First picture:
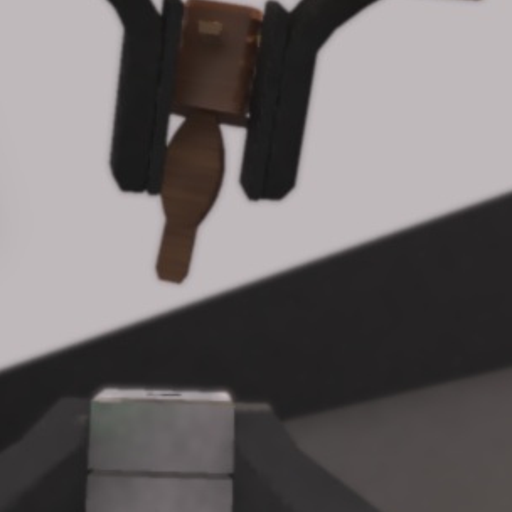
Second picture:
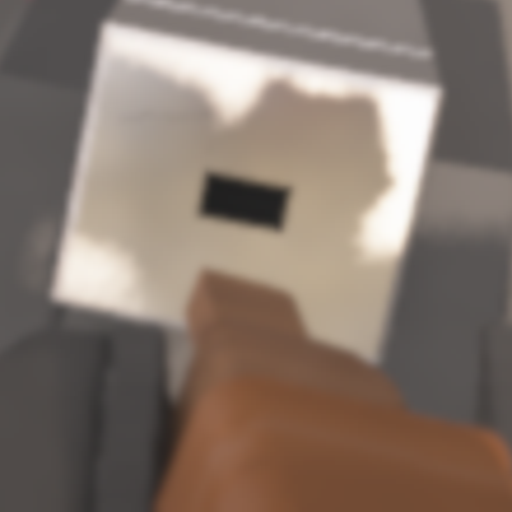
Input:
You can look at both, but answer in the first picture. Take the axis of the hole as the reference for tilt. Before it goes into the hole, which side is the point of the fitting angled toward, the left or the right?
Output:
It's angled toward the left.

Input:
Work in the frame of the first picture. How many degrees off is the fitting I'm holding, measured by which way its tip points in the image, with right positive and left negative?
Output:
-10°

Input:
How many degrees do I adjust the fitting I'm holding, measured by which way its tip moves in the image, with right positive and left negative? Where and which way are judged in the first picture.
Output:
10°
